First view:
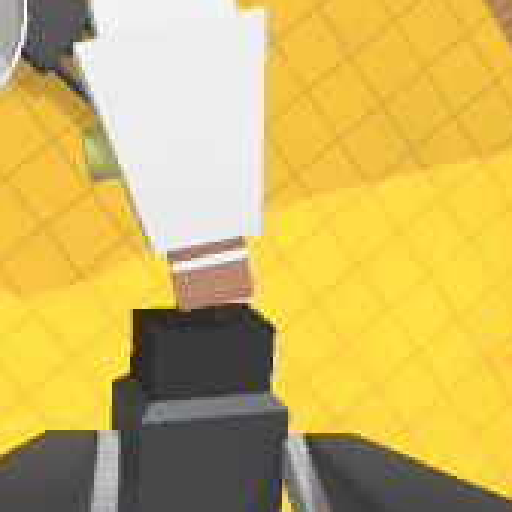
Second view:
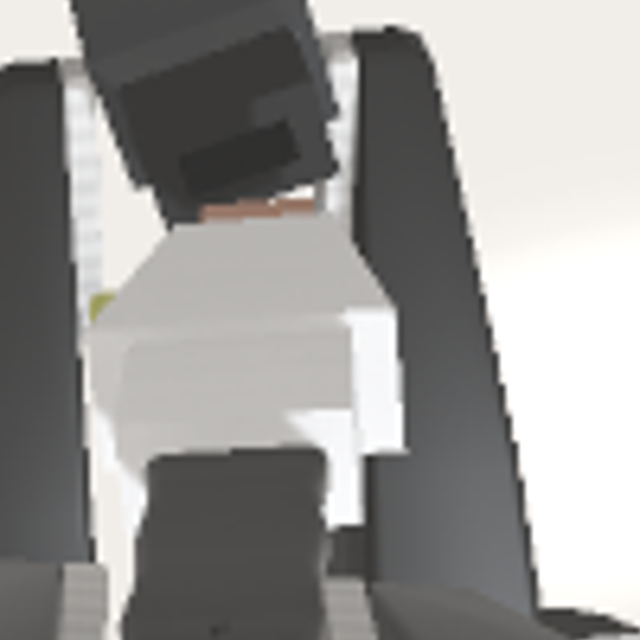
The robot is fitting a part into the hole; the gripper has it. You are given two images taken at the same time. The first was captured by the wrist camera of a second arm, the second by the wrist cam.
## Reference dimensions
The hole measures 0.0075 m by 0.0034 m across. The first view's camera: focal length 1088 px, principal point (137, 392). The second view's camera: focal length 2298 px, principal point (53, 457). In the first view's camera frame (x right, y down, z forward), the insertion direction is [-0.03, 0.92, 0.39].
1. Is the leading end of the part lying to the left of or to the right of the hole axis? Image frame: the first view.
right

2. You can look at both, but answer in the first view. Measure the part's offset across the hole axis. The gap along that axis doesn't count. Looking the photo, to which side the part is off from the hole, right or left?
Right

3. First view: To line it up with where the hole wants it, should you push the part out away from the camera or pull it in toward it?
Push out

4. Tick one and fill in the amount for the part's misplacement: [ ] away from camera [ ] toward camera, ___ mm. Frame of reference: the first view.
Toward camera, 3.1 mm

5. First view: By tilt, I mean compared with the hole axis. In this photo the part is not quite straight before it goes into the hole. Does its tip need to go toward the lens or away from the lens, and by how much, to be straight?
Away from the lens, 12°

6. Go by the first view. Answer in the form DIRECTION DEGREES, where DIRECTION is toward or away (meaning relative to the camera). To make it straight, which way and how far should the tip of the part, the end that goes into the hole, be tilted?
away 12

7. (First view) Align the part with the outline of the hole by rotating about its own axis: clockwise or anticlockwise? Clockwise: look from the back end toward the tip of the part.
anticlockwise

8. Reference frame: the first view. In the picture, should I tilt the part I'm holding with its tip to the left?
Yes

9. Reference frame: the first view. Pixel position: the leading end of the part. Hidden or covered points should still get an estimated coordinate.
(215, 303)

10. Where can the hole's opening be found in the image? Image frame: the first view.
(202, 318)

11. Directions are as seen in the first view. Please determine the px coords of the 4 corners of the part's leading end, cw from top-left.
(177, 309), (250, 294), (255, 296), (180, 312)

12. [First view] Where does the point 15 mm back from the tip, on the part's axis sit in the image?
(184, 139)

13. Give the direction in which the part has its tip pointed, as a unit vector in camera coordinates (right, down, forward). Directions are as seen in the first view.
[0.20, 0.97, 0.16]

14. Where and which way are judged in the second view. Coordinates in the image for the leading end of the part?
(260, 220)

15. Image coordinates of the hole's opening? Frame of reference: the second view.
(238, 158)

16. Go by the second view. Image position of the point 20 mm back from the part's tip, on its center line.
(247, 357)

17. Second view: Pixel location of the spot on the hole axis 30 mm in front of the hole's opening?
(342, 467)

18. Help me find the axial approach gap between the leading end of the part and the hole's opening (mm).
2.5

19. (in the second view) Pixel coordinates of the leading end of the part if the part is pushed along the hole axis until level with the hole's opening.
(252, 198)

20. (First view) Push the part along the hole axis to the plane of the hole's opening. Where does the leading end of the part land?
(214, 329)

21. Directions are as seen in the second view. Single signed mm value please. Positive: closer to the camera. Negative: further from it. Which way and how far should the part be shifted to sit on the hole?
3.3
